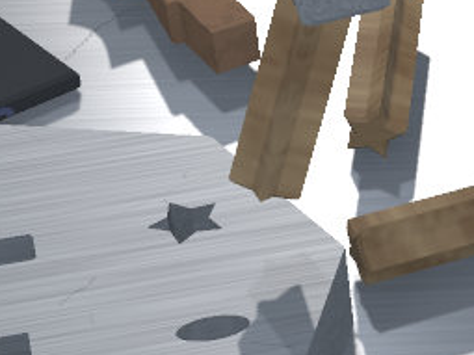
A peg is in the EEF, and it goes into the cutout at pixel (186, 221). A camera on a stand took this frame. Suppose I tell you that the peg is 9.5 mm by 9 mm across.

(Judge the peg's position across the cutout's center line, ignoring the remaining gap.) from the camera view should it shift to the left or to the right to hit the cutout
to the left
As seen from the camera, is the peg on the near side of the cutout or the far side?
near
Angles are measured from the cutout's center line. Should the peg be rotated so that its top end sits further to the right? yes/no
no
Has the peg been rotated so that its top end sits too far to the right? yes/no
yes
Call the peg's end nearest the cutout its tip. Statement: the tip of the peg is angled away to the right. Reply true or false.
false
